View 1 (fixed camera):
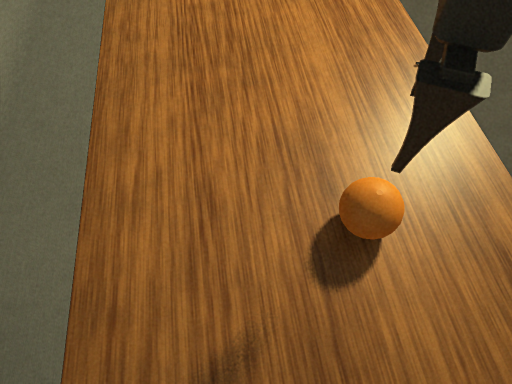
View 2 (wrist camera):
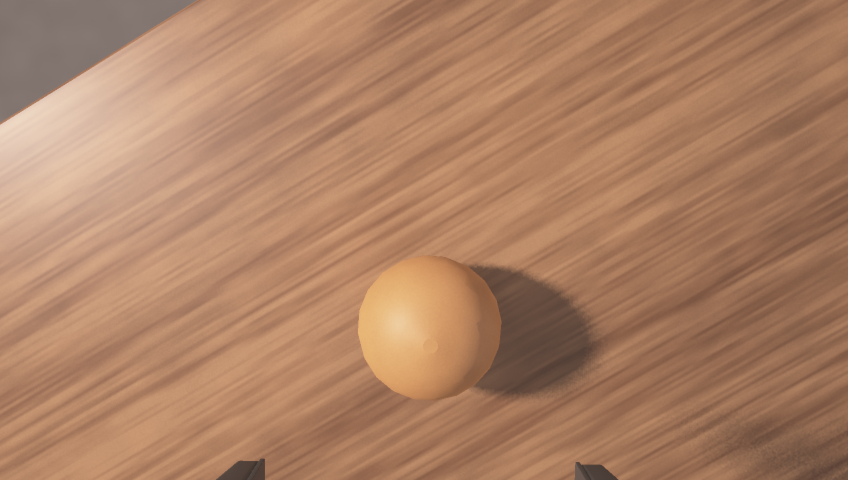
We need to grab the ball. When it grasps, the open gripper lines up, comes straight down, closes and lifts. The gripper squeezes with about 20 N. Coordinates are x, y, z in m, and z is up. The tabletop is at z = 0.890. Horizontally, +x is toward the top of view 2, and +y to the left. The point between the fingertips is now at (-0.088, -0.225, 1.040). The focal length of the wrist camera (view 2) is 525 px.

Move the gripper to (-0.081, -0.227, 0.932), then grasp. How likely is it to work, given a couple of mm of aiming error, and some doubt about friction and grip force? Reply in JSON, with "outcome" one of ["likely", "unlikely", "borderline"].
{"outcome": "borderline"}

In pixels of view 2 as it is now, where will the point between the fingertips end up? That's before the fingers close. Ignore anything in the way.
(426, 329)

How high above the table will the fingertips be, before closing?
0.042 m

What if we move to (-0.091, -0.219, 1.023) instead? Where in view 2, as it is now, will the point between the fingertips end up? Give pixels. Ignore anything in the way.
(398, 449)

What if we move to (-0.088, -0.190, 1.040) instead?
(269, 473)
